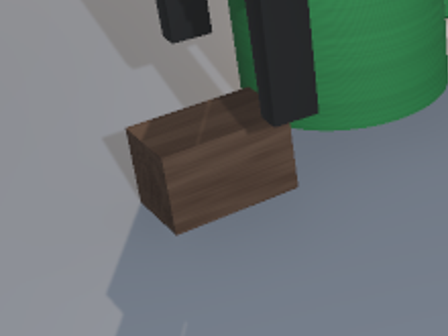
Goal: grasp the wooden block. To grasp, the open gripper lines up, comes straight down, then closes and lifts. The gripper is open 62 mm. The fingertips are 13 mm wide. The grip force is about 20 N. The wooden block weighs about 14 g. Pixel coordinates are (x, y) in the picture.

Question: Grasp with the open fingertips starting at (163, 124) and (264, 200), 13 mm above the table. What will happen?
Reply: It's held firmly, and lifts cleanly.
